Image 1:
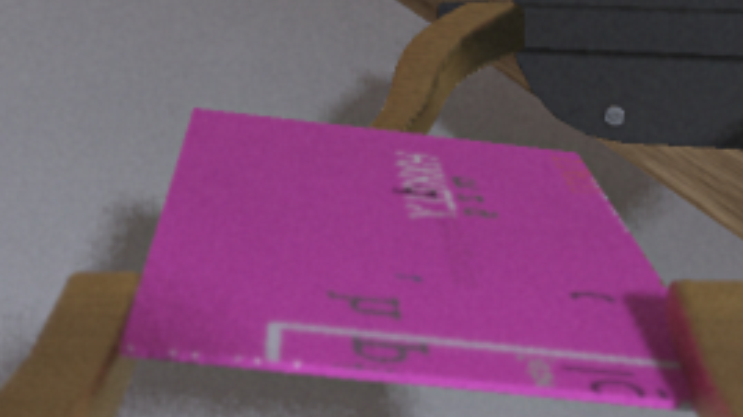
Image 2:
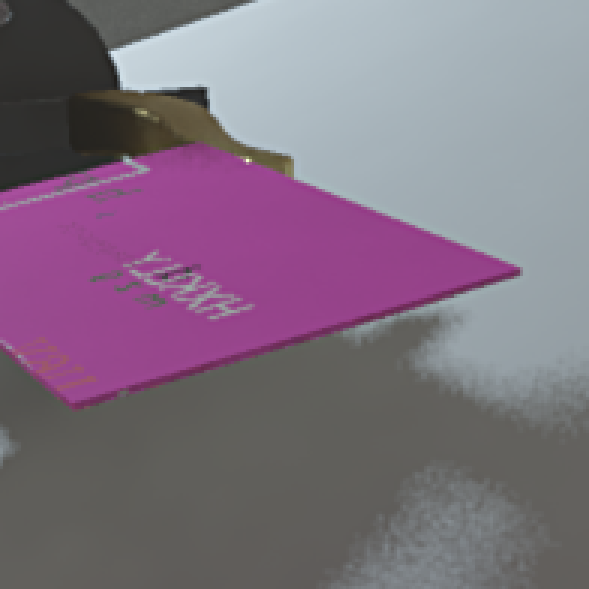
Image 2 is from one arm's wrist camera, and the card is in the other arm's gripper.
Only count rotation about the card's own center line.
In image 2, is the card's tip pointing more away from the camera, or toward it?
toward
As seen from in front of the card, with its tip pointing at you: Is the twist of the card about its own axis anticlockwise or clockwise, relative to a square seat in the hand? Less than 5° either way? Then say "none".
anticlockwise
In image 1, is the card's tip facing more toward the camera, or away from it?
away
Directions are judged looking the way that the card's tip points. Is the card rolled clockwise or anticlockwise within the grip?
clockwise
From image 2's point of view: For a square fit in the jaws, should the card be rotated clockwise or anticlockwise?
clockwise
